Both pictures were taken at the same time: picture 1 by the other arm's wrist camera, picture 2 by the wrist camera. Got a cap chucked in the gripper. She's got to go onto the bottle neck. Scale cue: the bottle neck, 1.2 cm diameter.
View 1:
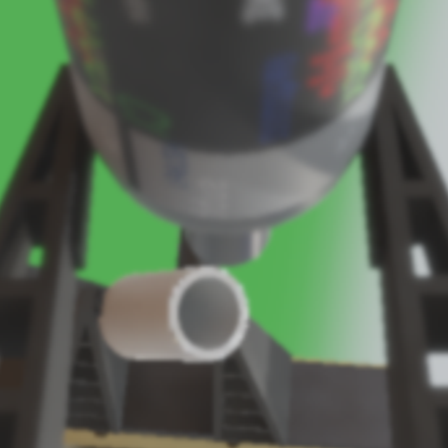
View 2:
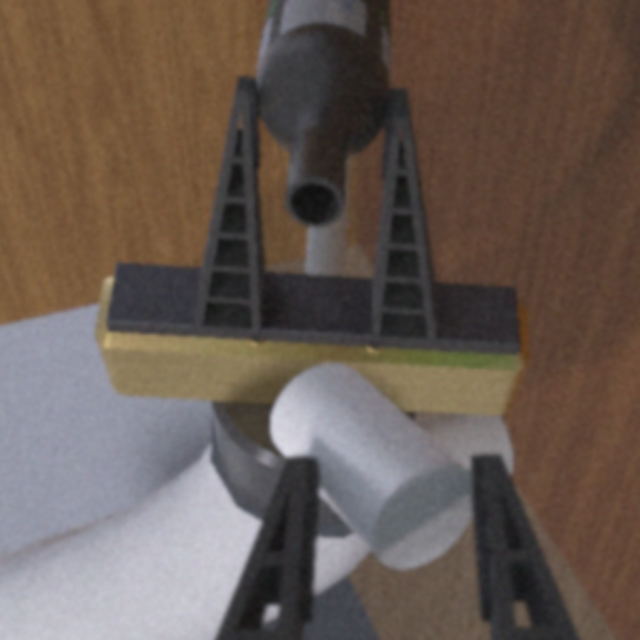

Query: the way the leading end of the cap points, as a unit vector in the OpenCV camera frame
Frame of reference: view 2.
[-0.54, -0.50, 0.68]
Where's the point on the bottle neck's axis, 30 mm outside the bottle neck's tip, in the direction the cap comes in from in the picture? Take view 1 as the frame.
(228, 289)
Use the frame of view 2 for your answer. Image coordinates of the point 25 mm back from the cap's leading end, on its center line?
(407, 498)
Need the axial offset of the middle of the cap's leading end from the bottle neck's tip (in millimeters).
62 mm
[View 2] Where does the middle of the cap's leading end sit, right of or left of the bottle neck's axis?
right
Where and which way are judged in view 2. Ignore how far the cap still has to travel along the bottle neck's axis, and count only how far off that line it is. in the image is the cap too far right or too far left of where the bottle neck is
too far right
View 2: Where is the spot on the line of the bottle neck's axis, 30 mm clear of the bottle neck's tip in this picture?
(307, 301)
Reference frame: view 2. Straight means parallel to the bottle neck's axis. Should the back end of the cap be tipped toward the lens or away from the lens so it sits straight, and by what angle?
Away from the lens, 16°
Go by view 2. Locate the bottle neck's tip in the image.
(314, 203)
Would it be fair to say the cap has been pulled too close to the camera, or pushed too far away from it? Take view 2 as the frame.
pulled
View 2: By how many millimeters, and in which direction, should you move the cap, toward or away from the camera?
5 mm away from the camera
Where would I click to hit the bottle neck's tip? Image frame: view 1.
(228, 225)
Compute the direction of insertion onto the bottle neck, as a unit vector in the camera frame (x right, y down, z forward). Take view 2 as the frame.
[-0.02, -0.74, 0.67]
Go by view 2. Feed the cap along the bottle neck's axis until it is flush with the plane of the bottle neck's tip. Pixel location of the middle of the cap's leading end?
(333, 183)
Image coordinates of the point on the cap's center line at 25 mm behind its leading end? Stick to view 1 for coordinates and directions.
(147, 315)
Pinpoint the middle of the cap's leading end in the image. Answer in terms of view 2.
(319, 411)
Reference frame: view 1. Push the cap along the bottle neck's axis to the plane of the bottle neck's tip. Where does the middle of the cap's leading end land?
(203, 191)
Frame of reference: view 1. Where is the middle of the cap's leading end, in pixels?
(209, 313)
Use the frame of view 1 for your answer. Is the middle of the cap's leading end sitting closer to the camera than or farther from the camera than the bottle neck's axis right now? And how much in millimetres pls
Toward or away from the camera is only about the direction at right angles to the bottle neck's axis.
farther, 5 mm
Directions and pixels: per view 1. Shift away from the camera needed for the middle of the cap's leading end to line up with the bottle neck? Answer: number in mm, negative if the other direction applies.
-5
